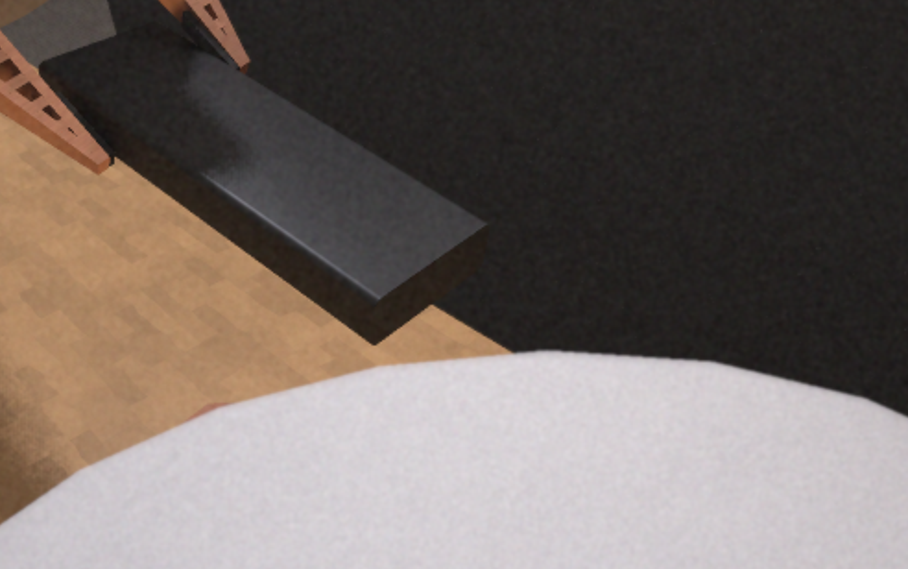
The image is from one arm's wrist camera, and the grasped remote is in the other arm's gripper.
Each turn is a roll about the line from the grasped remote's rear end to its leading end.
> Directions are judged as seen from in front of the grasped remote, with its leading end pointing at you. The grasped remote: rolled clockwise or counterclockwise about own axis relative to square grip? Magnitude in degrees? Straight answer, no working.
clockwise, 12°
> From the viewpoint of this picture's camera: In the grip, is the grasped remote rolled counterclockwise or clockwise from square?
clockwise
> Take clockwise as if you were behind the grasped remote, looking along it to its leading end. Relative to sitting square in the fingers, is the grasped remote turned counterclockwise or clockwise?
counterclockwise
